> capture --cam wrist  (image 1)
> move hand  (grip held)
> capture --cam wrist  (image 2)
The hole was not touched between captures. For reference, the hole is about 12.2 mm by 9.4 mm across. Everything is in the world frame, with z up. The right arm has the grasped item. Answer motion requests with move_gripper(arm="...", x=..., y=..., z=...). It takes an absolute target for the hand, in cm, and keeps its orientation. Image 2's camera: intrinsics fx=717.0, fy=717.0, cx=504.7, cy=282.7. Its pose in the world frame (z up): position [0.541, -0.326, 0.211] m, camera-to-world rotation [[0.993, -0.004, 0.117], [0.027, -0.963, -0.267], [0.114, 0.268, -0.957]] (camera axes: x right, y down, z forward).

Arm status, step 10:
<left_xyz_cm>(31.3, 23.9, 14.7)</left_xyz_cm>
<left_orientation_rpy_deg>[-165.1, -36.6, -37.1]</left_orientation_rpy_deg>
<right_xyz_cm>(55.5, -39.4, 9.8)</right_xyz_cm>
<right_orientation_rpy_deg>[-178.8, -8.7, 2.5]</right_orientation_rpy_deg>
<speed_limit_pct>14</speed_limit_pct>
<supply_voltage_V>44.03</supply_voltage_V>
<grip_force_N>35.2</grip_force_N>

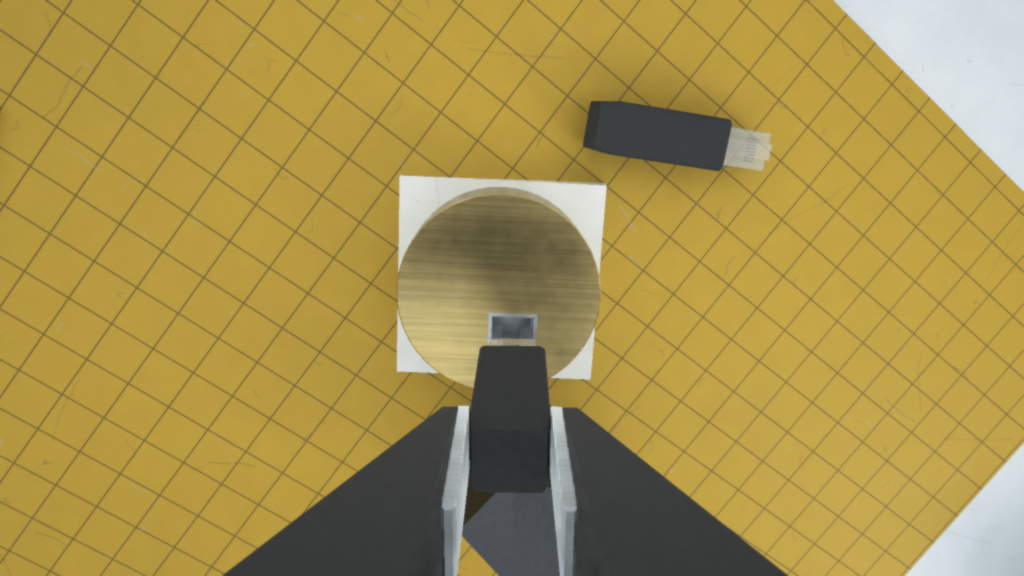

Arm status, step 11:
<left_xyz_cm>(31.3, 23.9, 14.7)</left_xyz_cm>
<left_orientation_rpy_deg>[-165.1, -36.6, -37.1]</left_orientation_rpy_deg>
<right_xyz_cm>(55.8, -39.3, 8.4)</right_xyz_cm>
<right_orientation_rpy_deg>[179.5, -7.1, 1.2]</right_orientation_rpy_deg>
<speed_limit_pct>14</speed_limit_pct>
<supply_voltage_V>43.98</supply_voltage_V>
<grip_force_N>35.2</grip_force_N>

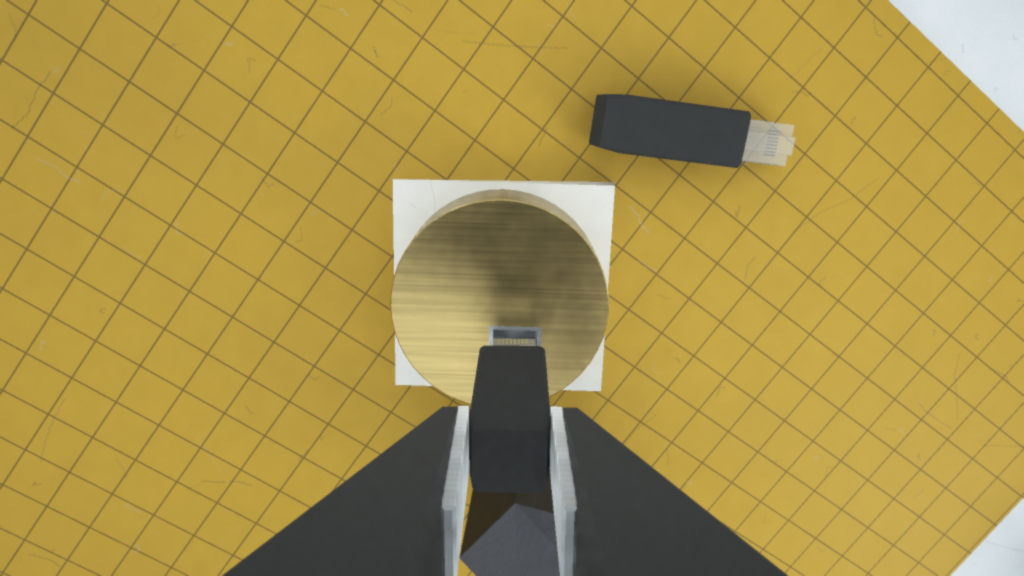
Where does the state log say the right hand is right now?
(55.8, -39.3, 8.4)
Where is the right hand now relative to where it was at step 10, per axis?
(0.3, 0.1, -1.4)
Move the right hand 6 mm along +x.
move_gripper(arm="right", x=56.4, y=-39.3, z=8.4)
